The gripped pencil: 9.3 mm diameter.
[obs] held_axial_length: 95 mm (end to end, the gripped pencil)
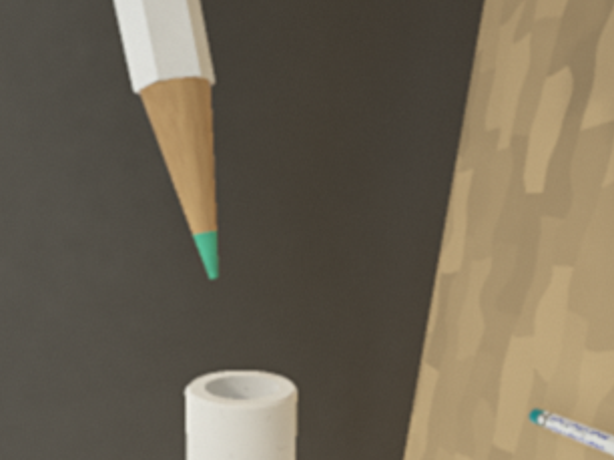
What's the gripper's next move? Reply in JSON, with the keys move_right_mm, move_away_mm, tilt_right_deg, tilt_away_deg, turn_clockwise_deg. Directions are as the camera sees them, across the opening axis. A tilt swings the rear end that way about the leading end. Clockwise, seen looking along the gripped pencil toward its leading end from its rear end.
{"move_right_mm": 3.5, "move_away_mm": 5.3, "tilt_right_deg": 11, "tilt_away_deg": -6, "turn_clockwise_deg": 0}
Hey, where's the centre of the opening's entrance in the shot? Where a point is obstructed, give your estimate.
[241, 386]
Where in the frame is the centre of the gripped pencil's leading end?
[214, 277]
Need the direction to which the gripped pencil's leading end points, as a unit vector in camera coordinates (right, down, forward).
[0.17, 0.96, 0.21]
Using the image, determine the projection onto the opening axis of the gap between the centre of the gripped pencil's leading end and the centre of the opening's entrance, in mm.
16
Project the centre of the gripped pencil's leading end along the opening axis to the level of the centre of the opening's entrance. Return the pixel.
[215, 400]
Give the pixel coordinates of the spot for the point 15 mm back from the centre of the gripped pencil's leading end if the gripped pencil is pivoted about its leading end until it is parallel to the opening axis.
[212, 147]
